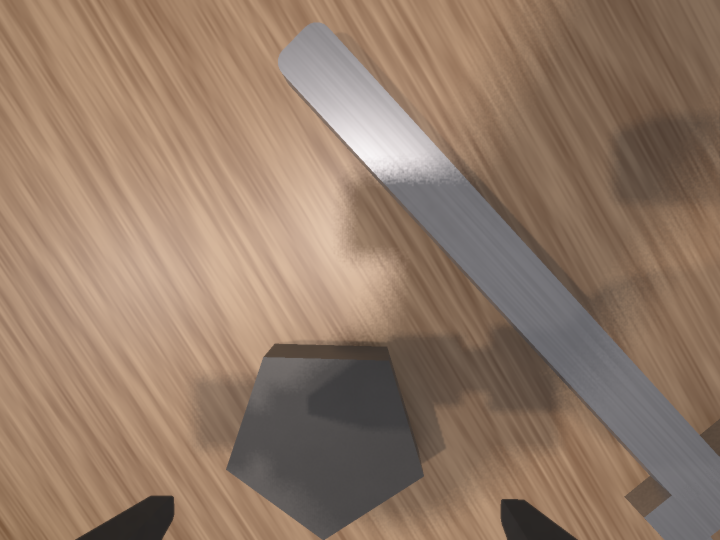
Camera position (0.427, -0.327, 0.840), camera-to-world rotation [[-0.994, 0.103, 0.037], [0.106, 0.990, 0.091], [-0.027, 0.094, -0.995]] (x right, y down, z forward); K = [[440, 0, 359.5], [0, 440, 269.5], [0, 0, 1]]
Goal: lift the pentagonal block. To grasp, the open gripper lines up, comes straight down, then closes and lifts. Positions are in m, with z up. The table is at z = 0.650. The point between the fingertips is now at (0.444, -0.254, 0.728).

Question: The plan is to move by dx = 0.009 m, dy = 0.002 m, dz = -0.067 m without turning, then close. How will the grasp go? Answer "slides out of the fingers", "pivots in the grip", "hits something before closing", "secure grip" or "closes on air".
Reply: secure grip

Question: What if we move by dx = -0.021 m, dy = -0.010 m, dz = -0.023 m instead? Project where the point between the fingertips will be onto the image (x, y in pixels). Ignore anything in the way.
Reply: (404, 427)

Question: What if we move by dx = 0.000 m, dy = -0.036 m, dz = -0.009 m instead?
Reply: (324, 365)

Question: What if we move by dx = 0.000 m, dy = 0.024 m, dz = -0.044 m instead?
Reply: (352, 493)
